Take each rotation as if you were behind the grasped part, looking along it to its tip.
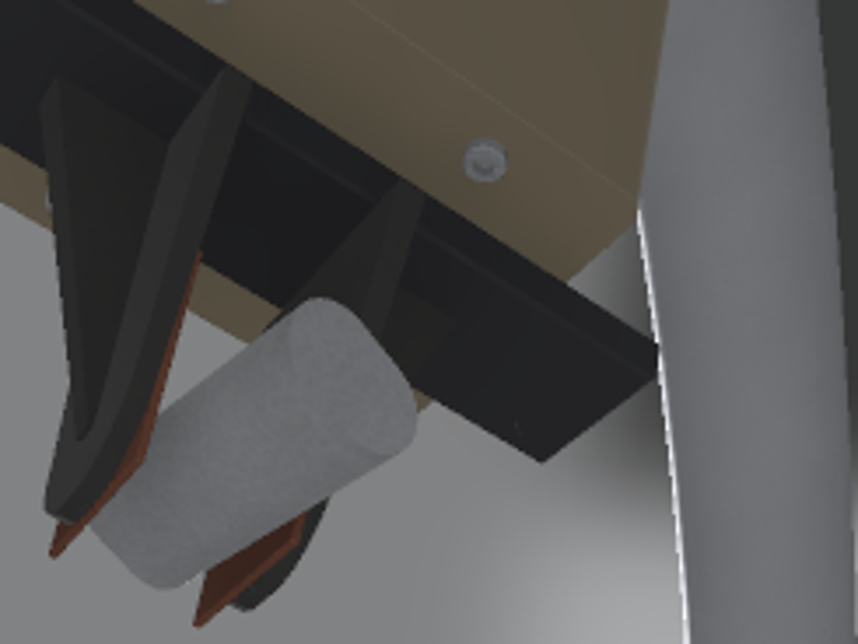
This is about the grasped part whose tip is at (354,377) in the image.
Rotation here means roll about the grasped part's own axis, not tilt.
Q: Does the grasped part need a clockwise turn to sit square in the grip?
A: yes
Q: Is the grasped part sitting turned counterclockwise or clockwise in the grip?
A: counterclockwise
